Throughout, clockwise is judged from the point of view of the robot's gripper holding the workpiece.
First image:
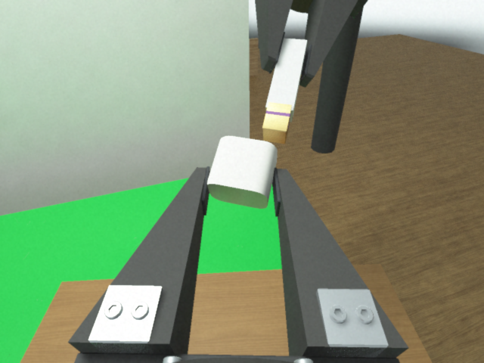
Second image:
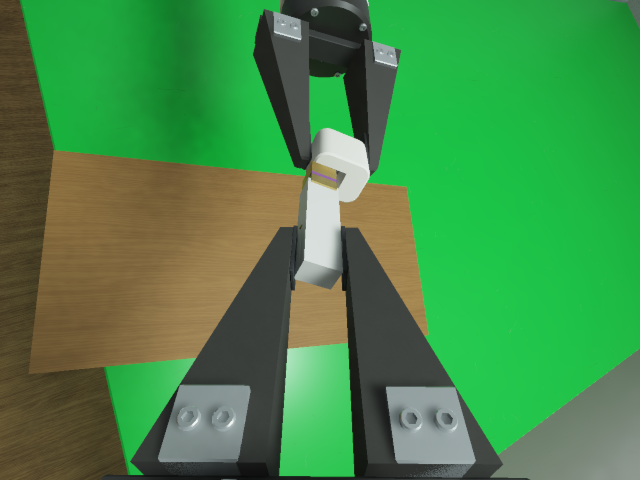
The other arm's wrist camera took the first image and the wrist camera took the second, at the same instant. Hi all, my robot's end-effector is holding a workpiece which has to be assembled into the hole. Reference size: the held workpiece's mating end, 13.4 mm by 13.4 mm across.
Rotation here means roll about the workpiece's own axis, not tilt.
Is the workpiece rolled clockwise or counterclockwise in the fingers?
clockwise
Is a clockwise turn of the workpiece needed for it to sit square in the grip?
no
